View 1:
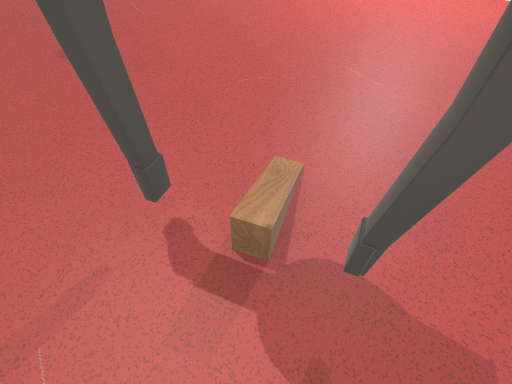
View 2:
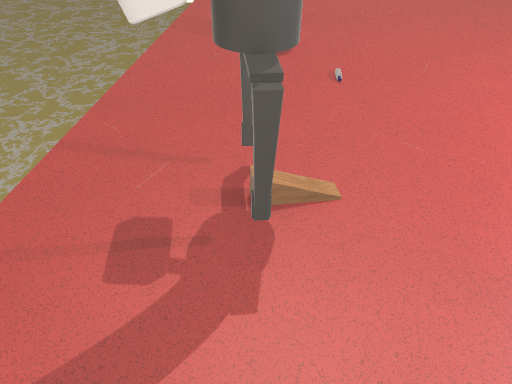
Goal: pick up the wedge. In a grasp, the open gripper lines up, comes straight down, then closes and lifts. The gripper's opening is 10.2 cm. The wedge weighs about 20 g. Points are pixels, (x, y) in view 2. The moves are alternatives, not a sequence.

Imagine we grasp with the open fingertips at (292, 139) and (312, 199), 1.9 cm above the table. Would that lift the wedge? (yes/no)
no

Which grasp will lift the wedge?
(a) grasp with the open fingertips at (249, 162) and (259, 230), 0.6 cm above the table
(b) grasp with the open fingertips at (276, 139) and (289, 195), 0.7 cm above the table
(a)

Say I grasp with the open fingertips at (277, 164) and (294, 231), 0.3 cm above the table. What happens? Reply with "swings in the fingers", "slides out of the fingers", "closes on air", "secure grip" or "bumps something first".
secure grip

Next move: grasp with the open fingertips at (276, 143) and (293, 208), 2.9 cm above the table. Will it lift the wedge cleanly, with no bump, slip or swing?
No.

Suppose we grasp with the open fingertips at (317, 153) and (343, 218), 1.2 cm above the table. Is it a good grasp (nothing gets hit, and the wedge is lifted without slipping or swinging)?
No.

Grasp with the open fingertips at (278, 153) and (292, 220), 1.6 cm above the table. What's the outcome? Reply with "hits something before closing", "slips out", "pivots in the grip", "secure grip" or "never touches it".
secure grip
